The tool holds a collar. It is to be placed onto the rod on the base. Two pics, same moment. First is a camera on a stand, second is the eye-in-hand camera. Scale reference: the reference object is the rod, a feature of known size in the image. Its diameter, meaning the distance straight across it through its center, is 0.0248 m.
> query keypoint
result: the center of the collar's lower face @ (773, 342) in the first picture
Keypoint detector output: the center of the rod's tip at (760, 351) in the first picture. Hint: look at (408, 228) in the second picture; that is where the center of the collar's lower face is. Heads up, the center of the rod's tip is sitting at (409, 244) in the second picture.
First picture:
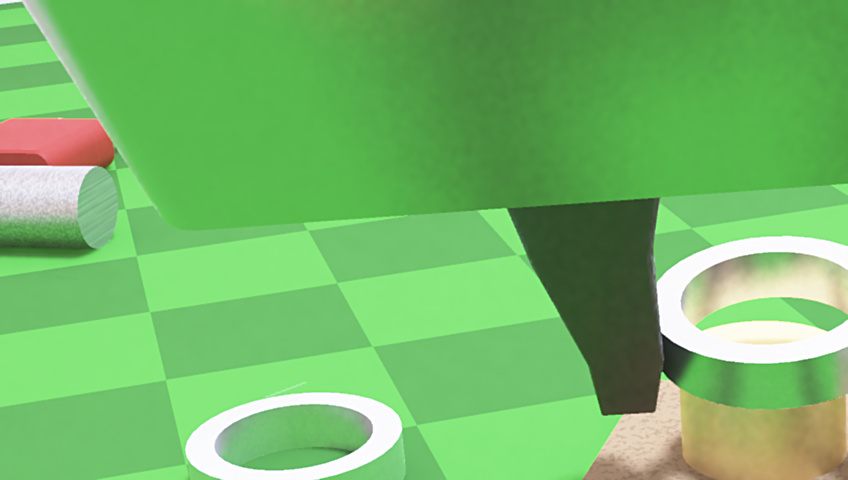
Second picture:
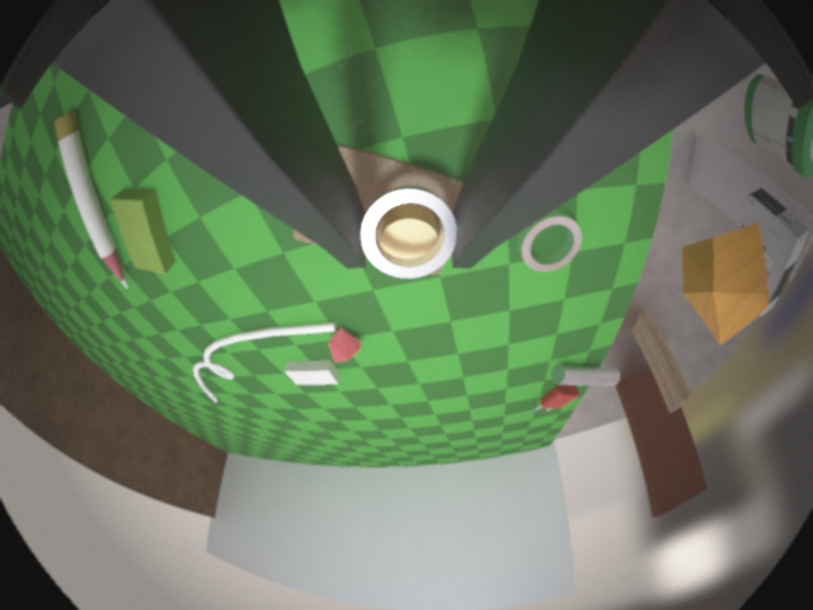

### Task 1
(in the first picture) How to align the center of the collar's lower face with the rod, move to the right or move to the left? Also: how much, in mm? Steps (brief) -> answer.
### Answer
Leading end at (773, 342), rod at (760, 351)
Gap along the axis ≈ 5.8 mm
Pushed straight on, it lands at (774, 379)
Its miss has a component of 13.0 px to the right
Scale that way ≈ 6.9 px/mm
Offset = 13.0 / 6.9 = 1.9 mm
Answer: 1.9 mm left

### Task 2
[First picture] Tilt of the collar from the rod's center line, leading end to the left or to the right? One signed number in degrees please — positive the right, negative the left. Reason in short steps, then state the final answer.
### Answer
Leading end at (773, 342)
10 mm back along its center line: (769, 283)
If it were straight, that would be at (771, 277)
The difference has a component of 2.5 px to the left
At about 7.2 px/mm, that's 2.5 / 7.2 = 0.3 mm
Its rear end leans asin(0.3 / 10) = 2° that way, so its leading end points to the right
Answer: 2

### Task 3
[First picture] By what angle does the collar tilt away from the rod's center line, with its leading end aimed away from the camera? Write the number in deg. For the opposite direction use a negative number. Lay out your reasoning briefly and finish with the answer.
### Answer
If it were straight, the collar would be seen about 68° from end-on
It's seen about 57° from end-on
Its rear end leans 68 - 57 = 11° nearer to the camera, so its leading end points further from the camera
Answer: 11

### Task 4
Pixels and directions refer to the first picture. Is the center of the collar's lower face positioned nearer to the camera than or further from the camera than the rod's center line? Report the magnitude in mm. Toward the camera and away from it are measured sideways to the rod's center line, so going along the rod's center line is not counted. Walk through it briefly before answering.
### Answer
The first picture: leading end at (773, 342), rod at (760, 351)
The second picture: leading end at (408, 228), rod at (409, 244)
Let g be the gap along the axis, d the offset away from the first picture's camera, and s the offset to the right in the first picture
s ≈ 1.9 mm
In the first picture it looks 1.1 mm out along the axis: 0.93 g + 0.38 d = 1.1
In the second picture it looks -6.1 mm out along the axis: 0.56 g + 0.82 d - 0.11 s = -6.1
Solving: g = 5.7 mm, d = -11.1 mm
Answer: 11.1 mm nearer

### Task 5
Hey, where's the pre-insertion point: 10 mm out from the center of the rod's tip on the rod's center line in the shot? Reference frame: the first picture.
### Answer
(758, 288)

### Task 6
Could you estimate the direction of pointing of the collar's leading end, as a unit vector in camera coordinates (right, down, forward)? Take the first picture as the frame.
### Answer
[0.15, 0.87, 0.47]

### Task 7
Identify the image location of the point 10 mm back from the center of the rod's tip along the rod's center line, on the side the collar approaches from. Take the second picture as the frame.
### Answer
(409, 259)

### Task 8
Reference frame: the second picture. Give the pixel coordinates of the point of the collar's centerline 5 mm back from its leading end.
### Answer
(409, 233)

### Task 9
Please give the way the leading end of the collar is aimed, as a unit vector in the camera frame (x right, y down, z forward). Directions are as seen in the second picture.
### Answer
[-0.06, -0.55, 0.84]

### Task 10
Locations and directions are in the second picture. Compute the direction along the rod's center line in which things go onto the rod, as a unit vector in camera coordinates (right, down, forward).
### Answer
[0.00, -0.69, 0.72]

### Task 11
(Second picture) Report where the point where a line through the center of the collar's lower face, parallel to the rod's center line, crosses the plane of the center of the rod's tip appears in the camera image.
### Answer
(408, 221)
